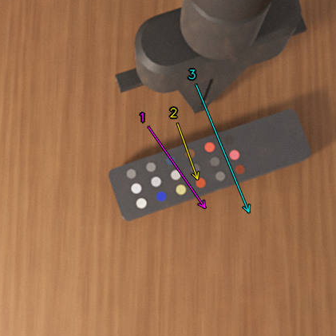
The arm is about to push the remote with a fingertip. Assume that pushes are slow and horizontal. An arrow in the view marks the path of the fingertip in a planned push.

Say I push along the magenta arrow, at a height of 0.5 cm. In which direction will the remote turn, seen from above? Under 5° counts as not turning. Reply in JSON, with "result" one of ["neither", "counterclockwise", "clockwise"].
{"result": "counterclockwise"}
